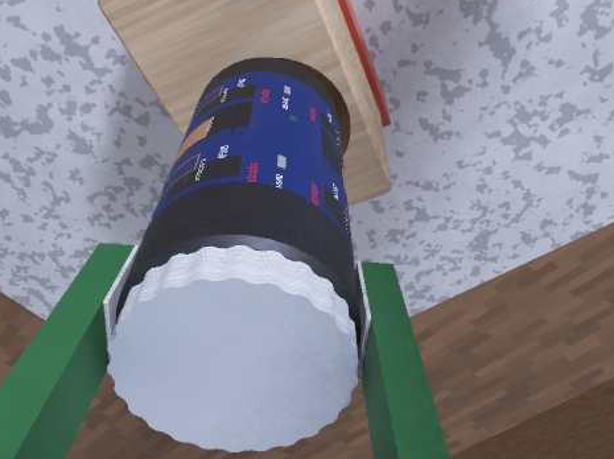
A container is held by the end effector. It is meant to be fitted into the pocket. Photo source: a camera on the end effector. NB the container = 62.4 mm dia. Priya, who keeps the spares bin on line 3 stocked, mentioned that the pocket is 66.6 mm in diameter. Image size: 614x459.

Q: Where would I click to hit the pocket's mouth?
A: (277, 129)
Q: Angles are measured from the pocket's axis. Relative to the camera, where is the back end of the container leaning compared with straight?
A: Toward the camera
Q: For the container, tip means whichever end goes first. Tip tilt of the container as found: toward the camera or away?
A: As found, the tip is tilted 6° away from the camera.
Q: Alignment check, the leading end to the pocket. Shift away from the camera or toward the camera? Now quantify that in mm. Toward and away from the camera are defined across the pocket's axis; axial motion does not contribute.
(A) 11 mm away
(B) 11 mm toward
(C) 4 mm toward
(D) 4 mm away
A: D
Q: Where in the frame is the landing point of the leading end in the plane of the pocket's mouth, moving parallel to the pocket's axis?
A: (269, 119)
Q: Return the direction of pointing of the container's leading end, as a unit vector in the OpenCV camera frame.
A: [-0.03, -0.60, 0.80]
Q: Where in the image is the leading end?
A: (268, 128)
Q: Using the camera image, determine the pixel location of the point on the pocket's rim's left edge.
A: (203, 119)
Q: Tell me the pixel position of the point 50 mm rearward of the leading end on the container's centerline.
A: (260, 182)
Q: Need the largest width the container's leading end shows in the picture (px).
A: 134 px
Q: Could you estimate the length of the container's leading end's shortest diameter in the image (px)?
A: 124 px
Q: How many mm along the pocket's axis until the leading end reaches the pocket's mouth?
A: 7 mm
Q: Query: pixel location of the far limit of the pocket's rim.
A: (270, 189)
